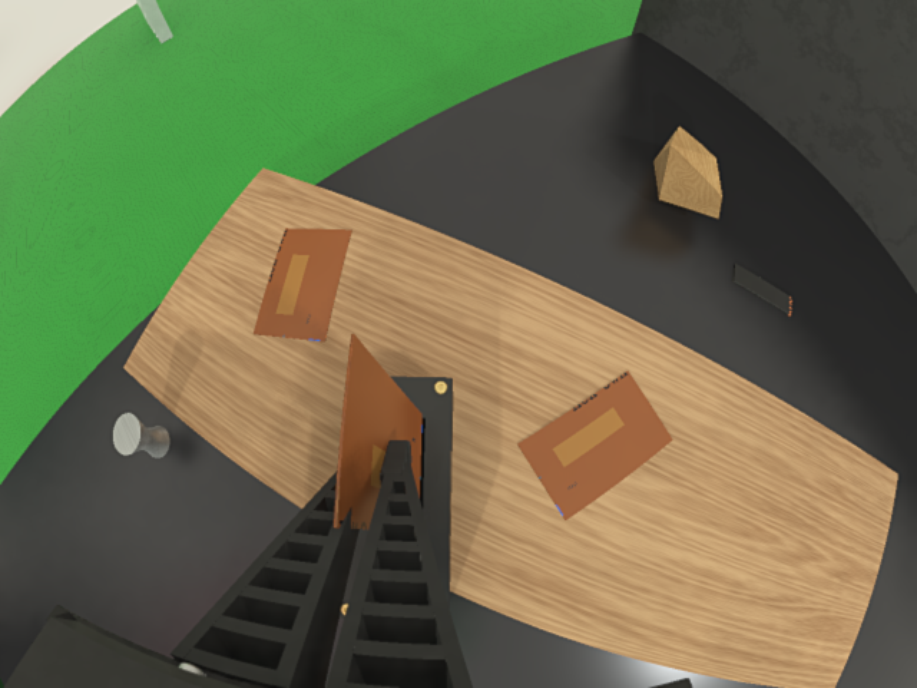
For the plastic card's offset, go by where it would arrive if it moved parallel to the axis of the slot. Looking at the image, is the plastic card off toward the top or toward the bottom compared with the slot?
It's off toward the top of the image.

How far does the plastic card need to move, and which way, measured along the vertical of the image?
1.7 mm toward the bottom

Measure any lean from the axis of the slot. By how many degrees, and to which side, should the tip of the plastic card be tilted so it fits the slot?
9° to the left

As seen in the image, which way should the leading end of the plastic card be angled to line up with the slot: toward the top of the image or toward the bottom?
top
